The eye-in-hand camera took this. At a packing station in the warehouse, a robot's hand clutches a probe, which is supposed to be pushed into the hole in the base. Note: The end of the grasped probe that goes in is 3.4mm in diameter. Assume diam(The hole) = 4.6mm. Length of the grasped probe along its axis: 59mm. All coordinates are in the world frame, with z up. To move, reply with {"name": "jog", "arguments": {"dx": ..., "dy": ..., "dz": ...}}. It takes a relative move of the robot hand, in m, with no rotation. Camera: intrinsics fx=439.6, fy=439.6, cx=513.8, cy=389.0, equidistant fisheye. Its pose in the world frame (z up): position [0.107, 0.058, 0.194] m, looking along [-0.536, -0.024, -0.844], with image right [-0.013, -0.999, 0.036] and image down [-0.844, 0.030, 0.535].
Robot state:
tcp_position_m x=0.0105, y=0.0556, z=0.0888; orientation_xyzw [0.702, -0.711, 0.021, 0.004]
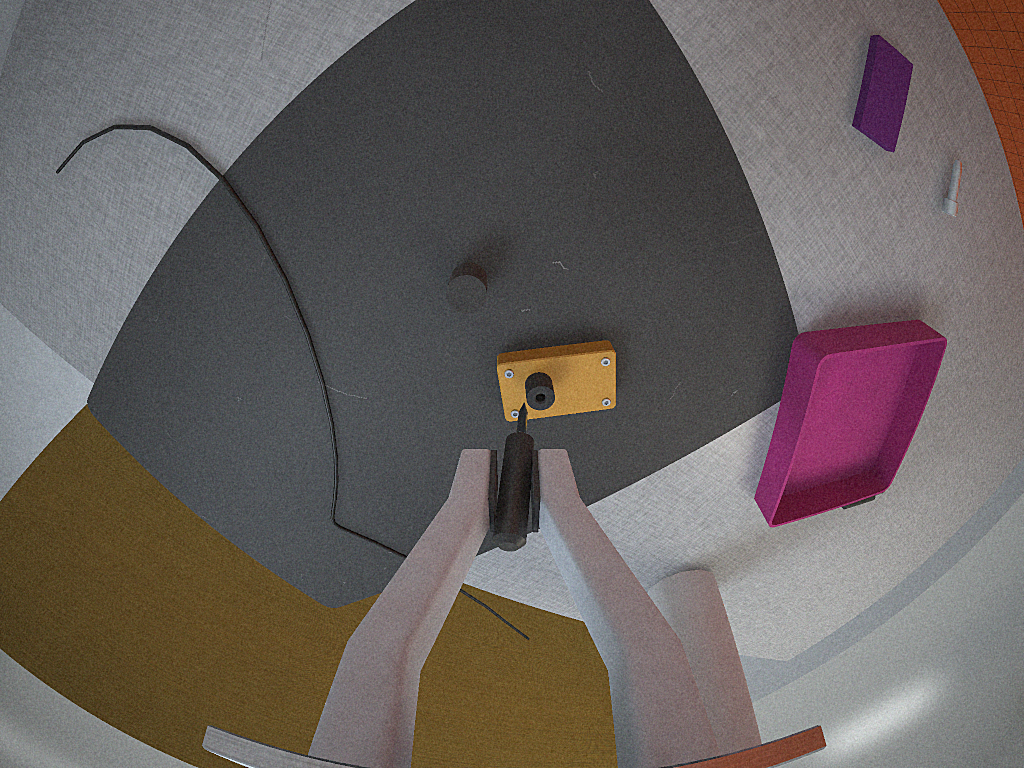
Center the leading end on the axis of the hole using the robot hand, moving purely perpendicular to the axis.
{"name": "jog", "arguments": {"dx": -0.0218, "dy": -0.0096, "dz": 0.0000}}

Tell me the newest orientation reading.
[0.702, -0.711, 0.021, 0.004]
